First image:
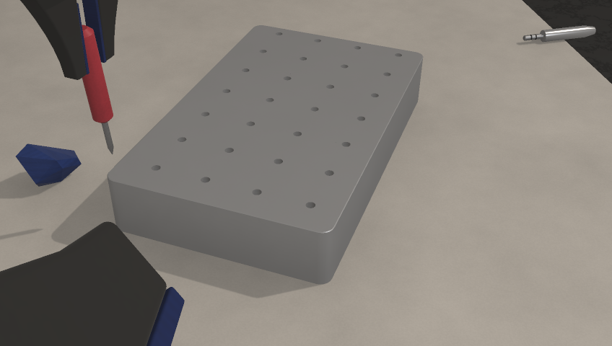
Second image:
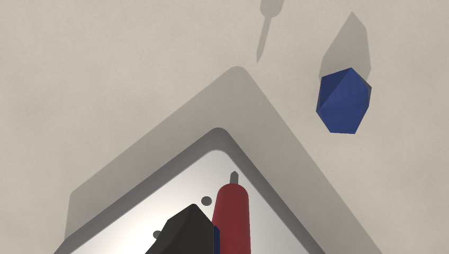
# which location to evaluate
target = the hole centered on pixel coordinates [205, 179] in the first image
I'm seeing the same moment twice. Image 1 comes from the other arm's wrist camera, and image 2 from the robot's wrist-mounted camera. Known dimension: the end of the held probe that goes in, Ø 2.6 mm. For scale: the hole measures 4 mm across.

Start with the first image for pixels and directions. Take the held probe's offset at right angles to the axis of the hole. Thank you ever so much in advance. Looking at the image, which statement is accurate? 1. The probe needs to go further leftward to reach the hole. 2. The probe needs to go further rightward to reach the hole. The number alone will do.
2

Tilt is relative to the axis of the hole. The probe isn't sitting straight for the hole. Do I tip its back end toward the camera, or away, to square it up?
Away

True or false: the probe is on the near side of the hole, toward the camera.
False

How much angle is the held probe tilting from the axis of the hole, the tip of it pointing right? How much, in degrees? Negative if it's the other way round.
2.9

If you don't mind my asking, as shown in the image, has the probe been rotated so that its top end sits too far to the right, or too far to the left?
Its top end sits 2.9° too far to the left.
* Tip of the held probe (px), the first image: (112, 154)
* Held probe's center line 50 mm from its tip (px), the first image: (87, 55)
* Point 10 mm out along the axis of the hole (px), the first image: (203, 160)
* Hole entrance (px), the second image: (158, 235)
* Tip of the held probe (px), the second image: (234, 171)
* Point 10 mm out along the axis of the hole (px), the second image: (151, 252)
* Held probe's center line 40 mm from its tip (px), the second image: (229, 241)
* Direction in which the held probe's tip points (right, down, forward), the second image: [0.06, -0.20, 0.98]
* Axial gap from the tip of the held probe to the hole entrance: 6.6 mm
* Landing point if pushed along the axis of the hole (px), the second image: (234, 163)
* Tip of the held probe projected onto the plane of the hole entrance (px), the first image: (114, 166)

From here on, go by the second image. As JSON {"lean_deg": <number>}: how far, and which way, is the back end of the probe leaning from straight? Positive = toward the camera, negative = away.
{"lean_deg": 3.5}
